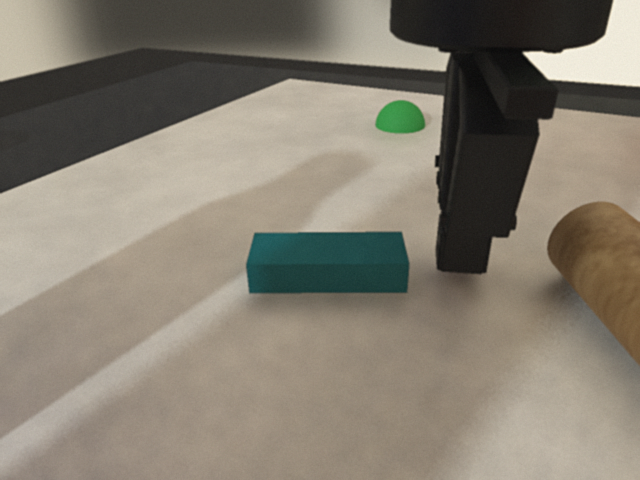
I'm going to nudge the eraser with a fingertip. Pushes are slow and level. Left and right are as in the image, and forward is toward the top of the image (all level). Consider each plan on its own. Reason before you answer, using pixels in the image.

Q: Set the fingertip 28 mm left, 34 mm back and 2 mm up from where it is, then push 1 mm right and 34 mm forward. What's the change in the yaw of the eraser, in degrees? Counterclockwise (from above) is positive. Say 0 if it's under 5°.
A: Center of mass: (327, 261)
Path: (390, 320) to (380, 257)
Looking along the push, its line passes 18 mm right of the center of mass.
Pushing on the right turns it counterclockwise.
Answer: 33

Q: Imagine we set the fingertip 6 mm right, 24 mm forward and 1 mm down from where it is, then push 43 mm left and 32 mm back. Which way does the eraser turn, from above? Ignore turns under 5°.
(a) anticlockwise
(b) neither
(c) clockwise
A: Center of mass: (327, 261)
Path: (460, 229) to (355, 279)
Looking along the push, its line passes 12 mm left of the center of mass.
Pushing on the left turns it clockwise.
Answer: c

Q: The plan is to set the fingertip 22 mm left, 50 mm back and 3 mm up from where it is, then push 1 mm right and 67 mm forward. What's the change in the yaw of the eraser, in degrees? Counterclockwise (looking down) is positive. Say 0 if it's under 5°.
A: Center of mass: (327, 261)
Path: (420, 356) to (393, 231)
Looking along the push, its line passes 24 mm right of the center of mass.
Pushing on the right turns it counterclockwise.
Answer: 53
